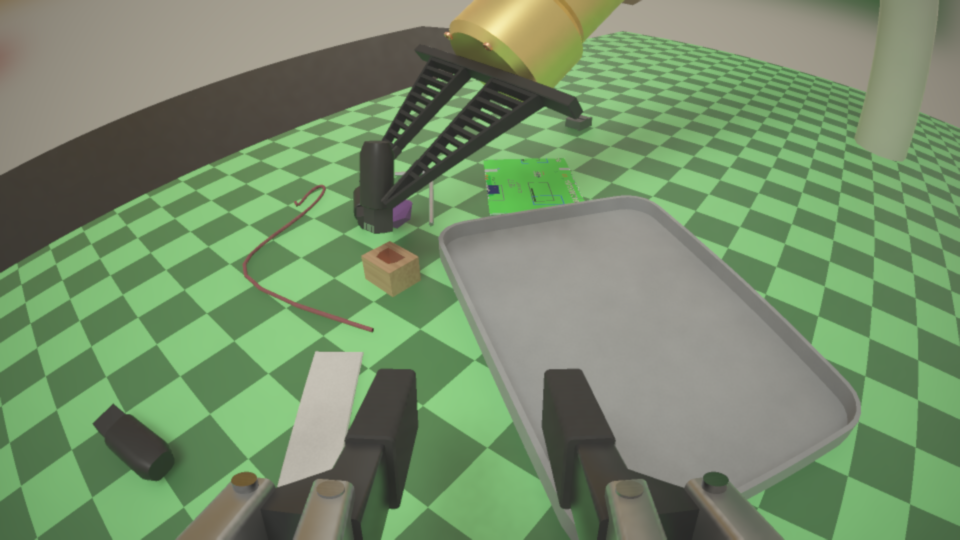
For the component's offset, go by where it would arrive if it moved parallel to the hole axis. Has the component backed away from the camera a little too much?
Yes
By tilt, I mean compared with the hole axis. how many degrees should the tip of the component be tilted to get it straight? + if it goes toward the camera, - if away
-14°
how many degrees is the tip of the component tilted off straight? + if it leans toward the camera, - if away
+14°
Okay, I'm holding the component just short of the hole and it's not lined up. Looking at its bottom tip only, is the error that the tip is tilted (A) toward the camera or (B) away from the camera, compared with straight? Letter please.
A
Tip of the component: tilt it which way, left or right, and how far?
7° to the right
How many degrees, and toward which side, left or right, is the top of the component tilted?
7 degrees, right
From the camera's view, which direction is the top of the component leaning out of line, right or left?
Right
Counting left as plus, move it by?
-4.3 mm
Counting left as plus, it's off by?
4.3 mm
